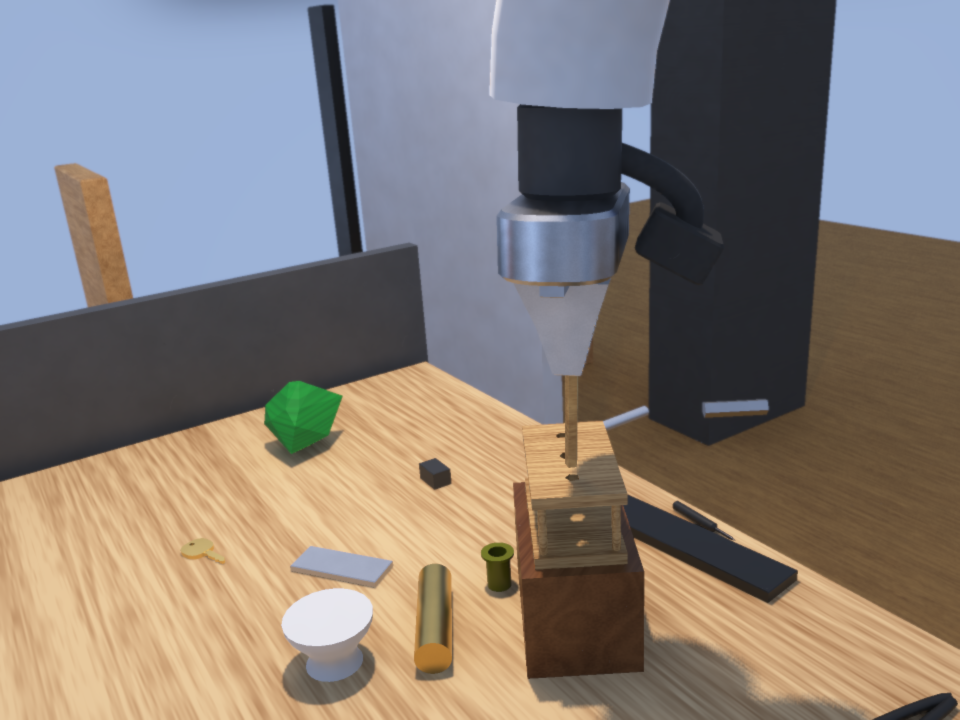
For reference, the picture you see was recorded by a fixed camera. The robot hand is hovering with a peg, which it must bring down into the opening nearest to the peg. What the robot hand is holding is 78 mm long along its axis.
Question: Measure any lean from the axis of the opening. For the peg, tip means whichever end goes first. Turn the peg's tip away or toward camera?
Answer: toward
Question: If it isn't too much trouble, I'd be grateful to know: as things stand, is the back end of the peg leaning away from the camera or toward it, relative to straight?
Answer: Toward
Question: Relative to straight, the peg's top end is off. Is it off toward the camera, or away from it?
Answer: toward
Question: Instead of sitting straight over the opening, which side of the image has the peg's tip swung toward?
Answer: Left
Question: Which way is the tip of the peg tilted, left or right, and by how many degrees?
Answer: Left, 2 degrees
